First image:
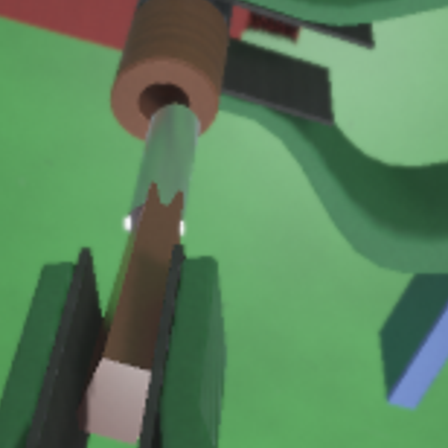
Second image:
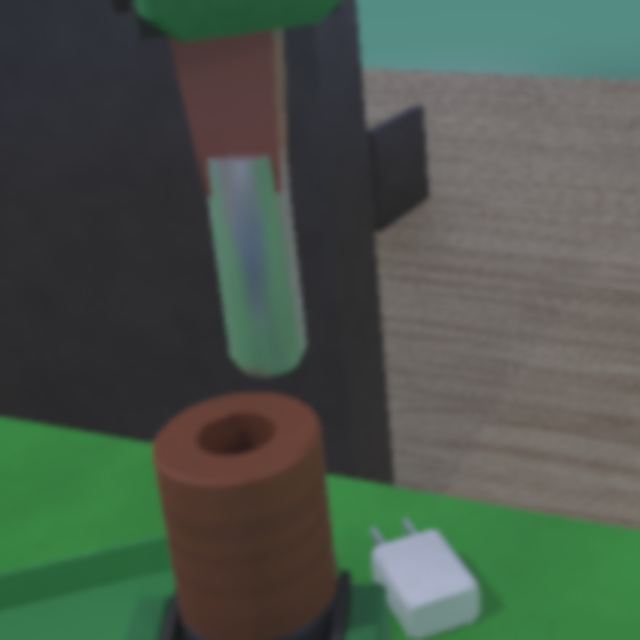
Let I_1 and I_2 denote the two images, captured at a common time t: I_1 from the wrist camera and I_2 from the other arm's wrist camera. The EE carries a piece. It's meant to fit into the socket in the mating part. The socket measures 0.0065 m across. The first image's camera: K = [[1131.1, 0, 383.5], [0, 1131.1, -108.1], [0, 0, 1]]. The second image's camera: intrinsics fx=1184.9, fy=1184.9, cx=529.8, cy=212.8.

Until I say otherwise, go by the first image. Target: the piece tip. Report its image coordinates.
[176, 119]
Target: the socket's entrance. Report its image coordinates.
[164, 104]
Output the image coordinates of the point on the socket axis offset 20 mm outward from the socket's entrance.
[139, 213]
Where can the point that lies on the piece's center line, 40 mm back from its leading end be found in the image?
[119, 400]
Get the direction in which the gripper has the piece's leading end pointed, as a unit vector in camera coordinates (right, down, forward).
[-0.04, -0.43, 0.90]
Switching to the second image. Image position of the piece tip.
[270, 361]
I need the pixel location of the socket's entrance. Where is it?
[236, 432]
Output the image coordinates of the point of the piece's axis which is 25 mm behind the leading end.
[230, 54]
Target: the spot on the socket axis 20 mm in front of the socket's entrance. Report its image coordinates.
[204, 209]
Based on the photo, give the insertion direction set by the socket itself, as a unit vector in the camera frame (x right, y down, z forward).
[0.03, 0.92, 0.38]
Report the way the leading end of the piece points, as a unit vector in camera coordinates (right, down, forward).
[0.03, 0.92, 0.38]
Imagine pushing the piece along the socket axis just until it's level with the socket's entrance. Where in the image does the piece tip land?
[280, 438]
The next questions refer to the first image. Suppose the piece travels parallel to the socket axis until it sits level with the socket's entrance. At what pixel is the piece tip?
[183, 84]
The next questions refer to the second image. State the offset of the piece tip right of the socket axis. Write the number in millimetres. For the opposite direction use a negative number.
3
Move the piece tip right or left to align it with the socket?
Left
